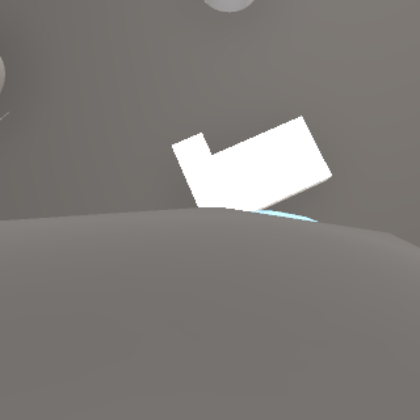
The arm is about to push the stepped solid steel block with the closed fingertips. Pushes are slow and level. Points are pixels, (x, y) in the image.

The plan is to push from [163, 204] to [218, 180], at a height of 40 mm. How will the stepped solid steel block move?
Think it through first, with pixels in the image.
In the image, it goes mostly right.
The center of mass is at [239, 178]. Projected to the push's height, it's at [239, 171].
The push's line passes through the center of mass.
Pushing right, through the center of mass, slides it with almost no turn.
Answer: It slides along with almost no turn.
